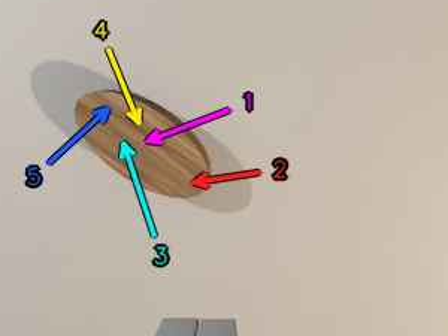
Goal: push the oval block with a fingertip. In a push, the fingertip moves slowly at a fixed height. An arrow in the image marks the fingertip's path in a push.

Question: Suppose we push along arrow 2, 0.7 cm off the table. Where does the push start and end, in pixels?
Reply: From (258, 172) to (194, 182)

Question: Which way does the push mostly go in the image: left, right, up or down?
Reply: left

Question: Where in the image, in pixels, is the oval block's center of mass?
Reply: (147, 143)

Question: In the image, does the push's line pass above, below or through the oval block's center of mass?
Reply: Below it

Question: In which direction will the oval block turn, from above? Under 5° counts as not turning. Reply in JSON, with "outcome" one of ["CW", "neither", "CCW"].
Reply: {"outcome": "CW"}
